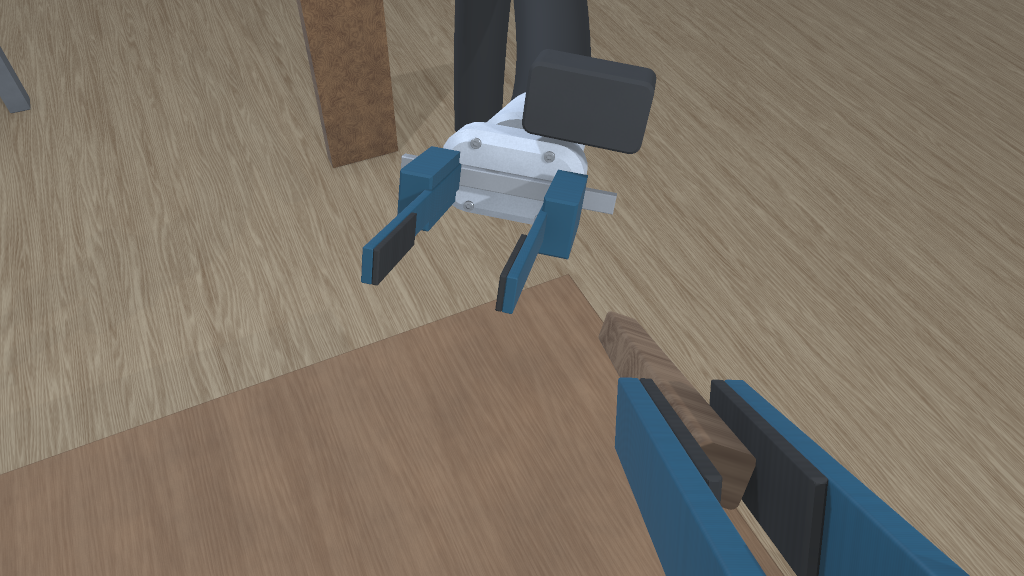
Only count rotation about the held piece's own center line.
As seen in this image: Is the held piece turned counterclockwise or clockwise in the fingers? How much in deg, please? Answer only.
clockwise, 17 degrees

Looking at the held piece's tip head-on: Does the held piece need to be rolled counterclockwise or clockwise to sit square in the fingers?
clockwise

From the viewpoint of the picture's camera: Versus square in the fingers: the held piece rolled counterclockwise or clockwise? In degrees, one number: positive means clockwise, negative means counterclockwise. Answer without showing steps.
17

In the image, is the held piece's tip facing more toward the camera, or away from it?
away

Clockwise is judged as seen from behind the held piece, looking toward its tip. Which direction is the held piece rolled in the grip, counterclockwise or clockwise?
clockwise
